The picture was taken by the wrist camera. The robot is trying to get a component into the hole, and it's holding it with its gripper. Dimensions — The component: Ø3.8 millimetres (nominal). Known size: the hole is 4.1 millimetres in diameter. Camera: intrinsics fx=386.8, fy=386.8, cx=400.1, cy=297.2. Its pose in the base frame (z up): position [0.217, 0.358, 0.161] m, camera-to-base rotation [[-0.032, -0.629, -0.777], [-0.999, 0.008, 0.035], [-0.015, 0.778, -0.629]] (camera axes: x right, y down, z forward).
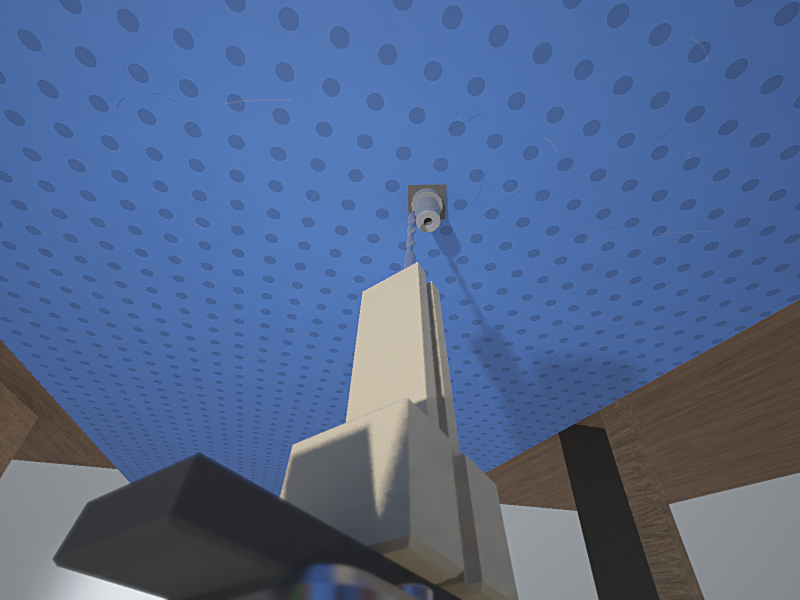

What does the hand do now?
Move the component 7 mm right and 9 mm to the far side. Then guide it straight in.
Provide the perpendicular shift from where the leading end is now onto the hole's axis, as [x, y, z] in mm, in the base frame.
[-8.8, -7.2, 1.9]
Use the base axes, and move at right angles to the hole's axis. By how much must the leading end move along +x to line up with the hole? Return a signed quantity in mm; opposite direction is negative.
-9
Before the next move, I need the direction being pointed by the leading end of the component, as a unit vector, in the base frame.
[-0.24, -0.02, -0.97]
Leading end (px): [412, 214]
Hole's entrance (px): [428, 222]
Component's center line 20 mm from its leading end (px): [411, 236]
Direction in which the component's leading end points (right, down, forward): [0.04, -0.60, 0.80]
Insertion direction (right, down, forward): [0.02, -0.62, 0.78]
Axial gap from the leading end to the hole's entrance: 10 mm
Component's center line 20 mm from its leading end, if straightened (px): [412, 238]
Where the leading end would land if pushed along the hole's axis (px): [412, 204]
